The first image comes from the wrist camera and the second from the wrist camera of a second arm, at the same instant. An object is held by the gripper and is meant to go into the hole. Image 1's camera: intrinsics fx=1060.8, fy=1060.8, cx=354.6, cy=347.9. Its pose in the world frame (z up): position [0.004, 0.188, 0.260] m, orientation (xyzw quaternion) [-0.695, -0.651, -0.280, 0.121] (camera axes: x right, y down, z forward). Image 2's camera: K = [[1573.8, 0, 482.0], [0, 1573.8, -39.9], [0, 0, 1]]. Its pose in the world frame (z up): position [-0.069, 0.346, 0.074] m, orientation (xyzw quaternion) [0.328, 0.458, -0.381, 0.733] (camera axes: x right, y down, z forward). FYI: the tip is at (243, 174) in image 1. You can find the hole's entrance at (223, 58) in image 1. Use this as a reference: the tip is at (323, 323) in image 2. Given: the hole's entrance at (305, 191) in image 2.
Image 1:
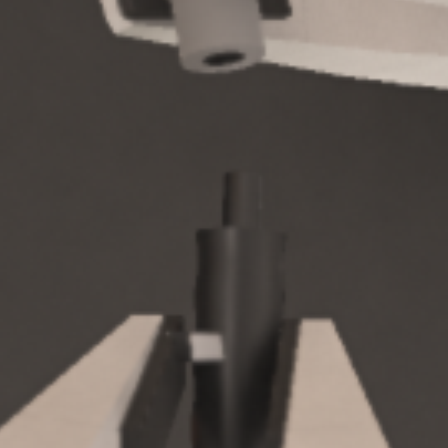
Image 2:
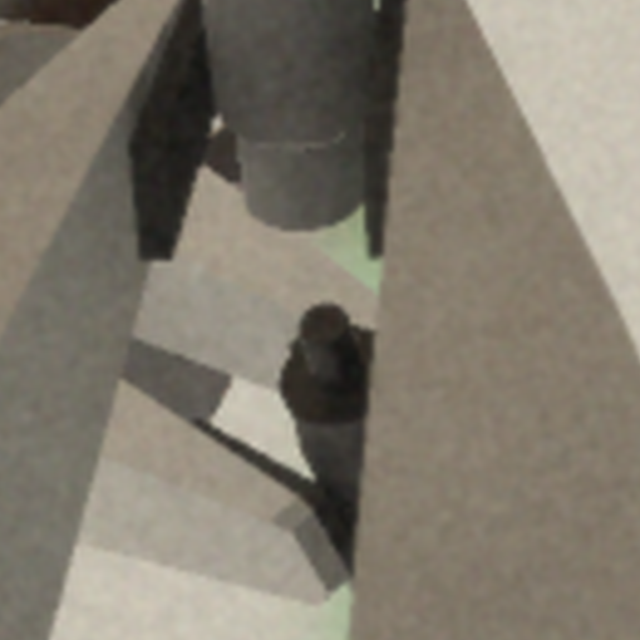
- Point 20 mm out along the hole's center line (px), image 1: (248, 219)
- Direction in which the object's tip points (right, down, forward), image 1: [0.03, -1.00, 0.02]
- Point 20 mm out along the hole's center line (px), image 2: (320, 364)
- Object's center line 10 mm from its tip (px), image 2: (344, 392)
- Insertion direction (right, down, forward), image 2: [-0.01, -0.86, -0.51]
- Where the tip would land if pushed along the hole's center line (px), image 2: (313, 197)
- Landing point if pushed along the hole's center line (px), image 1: (225, 61)
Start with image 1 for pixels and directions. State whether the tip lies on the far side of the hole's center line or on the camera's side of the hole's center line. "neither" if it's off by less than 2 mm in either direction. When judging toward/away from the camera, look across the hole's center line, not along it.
neither
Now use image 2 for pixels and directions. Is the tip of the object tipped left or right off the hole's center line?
Left
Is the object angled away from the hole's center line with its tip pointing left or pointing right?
Left
